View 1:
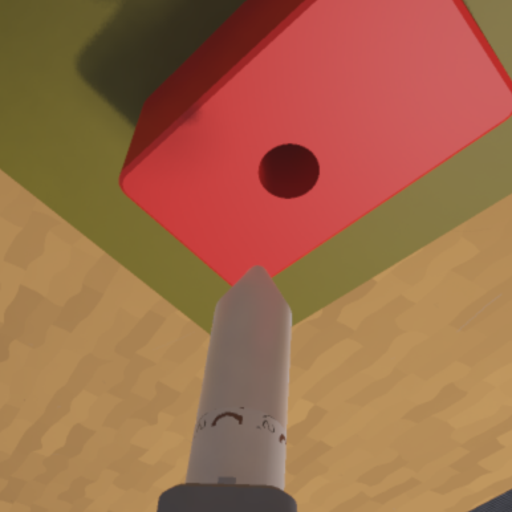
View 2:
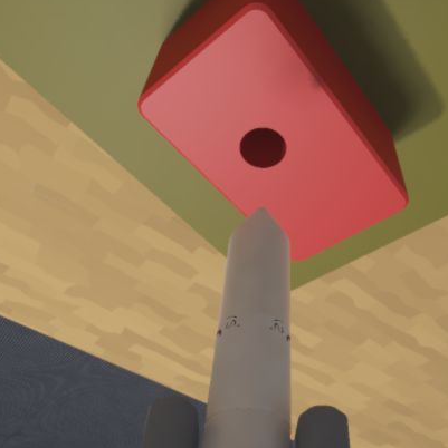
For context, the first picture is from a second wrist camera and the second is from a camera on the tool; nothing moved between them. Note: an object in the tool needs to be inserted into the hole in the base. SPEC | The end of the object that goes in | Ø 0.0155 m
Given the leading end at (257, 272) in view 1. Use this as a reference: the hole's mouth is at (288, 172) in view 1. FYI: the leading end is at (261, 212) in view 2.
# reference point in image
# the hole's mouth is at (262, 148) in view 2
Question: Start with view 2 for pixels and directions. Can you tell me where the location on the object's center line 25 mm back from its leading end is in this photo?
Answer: (257, 275)

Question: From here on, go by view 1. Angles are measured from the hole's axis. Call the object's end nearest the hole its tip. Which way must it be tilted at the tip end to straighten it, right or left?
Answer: left

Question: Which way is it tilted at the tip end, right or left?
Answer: right

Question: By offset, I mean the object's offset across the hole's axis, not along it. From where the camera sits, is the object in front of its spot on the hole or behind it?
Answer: in front

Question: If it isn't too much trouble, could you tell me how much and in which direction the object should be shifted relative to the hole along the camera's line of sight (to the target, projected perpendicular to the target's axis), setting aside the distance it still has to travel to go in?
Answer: 1 mm away from the camera

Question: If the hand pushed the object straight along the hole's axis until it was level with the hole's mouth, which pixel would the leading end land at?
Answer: (261, 169)

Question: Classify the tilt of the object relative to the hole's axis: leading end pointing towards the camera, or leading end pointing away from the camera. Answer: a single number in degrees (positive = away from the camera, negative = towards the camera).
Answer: 0

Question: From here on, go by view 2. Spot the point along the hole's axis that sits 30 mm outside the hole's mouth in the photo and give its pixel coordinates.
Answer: (259, 203)

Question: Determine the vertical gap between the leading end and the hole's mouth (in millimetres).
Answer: 43

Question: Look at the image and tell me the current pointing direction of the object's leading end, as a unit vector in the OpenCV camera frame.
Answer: [0.06, -0.68, 0.73]

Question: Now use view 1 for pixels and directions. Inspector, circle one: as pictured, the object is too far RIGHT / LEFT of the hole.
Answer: Left

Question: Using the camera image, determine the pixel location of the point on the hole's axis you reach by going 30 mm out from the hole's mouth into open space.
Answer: (290, 239)

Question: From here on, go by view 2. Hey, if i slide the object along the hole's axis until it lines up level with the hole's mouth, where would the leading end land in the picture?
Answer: (266, 130)

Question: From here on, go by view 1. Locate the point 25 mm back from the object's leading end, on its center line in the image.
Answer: (248, 356)

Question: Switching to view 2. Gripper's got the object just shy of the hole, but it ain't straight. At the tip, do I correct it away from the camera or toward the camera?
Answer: Toward

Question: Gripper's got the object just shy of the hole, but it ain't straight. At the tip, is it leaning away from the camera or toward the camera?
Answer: Away
